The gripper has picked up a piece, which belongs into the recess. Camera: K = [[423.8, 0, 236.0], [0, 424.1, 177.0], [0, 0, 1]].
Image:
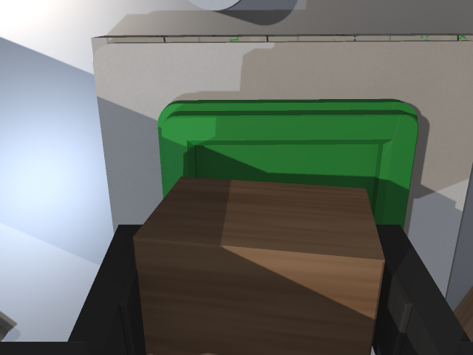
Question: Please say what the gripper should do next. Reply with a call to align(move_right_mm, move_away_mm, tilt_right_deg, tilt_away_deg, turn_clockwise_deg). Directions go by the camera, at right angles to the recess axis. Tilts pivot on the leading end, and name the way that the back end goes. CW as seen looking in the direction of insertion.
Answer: align(6.1, -1.5, 10, 1, 0)

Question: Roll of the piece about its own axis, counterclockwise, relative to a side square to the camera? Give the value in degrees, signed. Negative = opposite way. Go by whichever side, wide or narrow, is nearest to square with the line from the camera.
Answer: 9

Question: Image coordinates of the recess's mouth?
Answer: (287, 209)

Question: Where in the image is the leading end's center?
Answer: (268, 237)

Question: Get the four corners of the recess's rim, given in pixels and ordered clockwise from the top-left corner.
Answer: (193, 147), (385, 146), (370, 265), (199, 266)

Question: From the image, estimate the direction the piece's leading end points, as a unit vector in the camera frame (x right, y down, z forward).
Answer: [0.17, -0.37, 0.91]

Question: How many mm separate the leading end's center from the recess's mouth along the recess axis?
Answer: 10.5 mm

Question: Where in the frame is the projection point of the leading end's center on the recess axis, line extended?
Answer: (291, 227)

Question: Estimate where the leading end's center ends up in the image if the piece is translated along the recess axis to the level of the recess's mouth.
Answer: (265, 218)
